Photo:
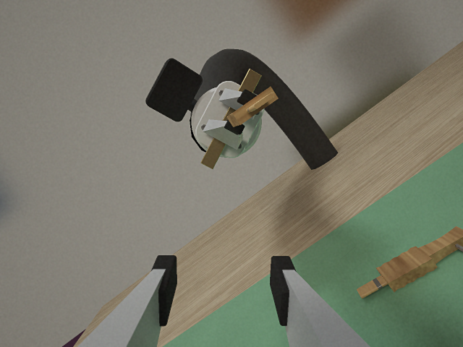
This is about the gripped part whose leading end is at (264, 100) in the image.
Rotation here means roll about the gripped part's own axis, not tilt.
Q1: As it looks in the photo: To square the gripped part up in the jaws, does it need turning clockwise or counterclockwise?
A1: Counterclockwise
